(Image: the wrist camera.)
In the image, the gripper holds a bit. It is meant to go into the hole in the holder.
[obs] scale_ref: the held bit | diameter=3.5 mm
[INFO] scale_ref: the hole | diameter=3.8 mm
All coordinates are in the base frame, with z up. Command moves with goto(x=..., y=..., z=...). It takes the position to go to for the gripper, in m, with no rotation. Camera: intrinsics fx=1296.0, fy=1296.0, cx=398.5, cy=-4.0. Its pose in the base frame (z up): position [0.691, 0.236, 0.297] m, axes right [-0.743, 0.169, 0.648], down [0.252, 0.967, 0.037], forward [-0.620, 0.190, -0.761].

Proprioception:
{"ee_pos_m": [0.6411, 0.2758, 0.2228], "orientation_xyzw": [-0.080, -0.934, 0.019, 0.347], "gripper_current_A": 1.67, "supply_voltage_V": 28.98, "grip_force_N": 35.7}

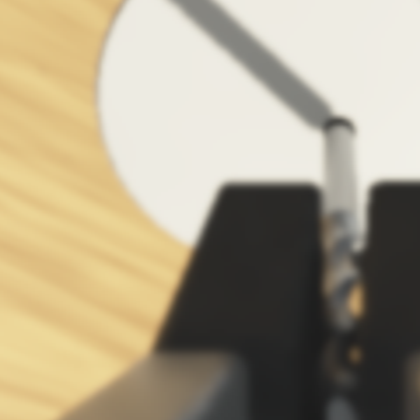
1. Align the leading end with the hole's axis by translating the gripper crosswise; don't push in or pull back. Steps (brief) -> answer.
Now at [0.6411, 0.2758, 0.2228]
Move by [0.0000, -0.0001, 0.0000]
x: 0.6411 + 0.0000 = 0.6411
y: 0.2758 - 0.0001 = 0.2757
z: 0.2228 + 0.0000 = 0.2228
Final answer: goto(x=0.6411, y=0.2757, z=0.2228)
